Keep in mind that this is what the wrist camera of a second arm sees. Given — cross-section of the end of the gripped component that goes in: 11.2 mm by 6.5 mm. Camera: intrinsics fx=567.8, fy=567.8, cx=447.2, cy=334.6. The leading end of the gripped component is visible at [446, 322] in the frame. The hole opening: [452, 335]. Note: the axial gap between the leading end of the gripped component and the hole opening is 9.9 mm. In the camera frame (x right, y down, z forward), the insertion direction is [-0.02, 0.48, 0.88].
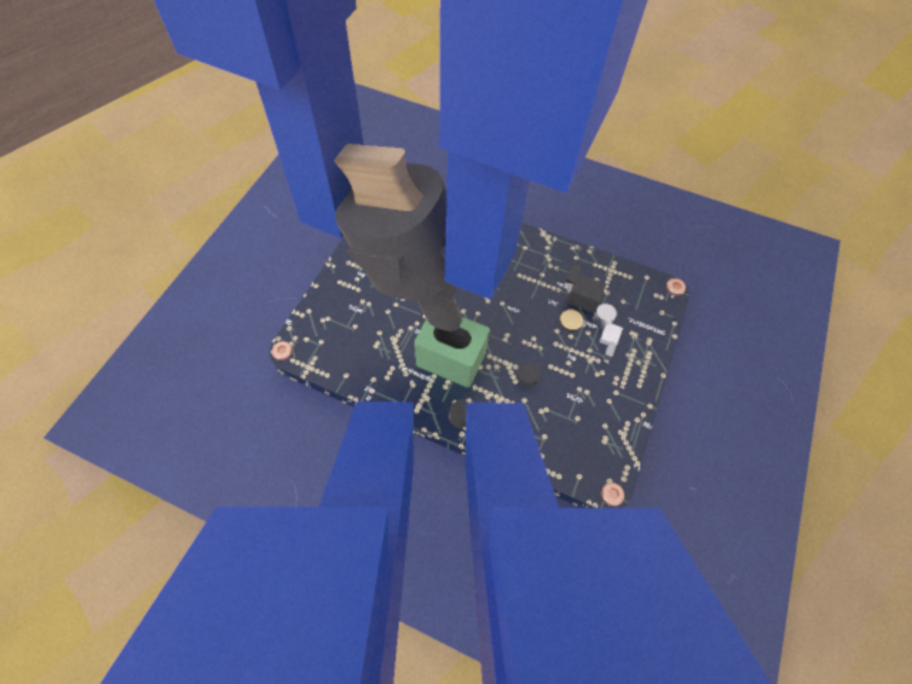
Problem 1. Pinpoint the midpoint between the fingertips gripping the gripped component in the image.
[406, 241]
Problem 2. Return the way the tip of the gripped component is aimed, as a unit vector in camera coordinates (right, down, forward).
[0.27, 0.56, 0.78]
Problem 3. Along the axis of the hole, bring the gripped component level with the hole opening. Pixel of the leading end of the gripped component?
[445, 338]
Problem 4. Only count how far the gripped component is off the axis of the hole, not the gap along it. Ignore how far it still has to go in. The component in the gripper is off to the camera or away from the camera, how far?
To the camera, 1 mm.
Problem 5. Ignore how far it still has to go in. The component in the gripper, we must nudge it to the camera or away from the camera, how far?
Away from the camera, 1 mm.
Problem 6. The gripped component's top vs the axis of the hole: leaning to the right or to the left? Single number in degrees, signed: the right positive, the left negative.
-17
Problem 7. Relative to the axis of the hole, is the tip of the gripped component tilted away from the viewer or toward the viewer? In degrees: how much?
toward, 7 degrees
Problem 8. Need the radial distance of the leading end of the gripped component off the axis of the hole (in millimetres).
2 mm
